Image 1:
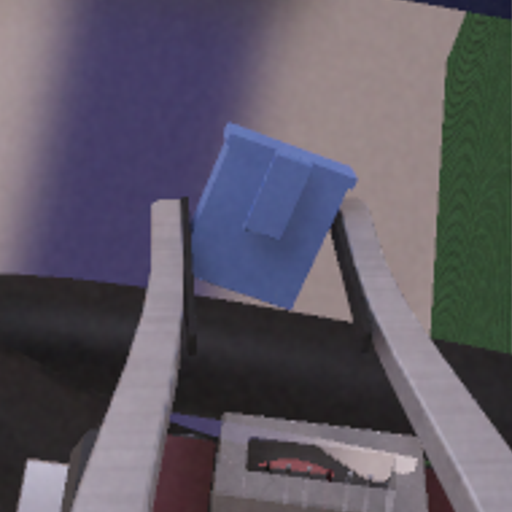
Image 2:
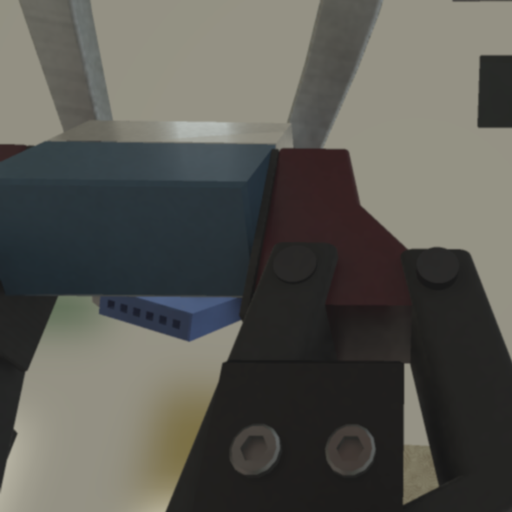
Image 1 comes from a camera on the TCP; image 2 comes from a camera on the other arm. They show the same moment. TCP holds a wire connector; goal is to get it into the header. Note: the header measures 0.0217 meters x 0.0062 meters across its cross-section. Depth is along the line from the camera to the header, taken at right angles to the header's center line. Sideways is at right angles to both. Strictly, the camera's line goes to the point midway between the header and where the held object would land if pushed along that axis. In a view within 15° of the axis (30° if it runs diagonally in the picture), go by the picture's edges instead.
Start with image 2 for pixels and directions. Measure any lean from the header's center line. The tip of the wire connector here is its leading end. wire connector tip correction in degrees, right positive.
25.5
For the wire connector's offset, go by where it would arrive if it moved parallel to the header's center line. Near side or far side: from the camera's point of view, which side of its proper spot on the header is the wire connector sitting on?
Far side
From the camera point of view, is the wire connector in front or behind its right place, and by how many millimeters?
Behind, 33.6 mm
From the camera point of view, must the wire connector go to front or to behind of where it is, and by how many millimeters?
To front, 33.6 mm
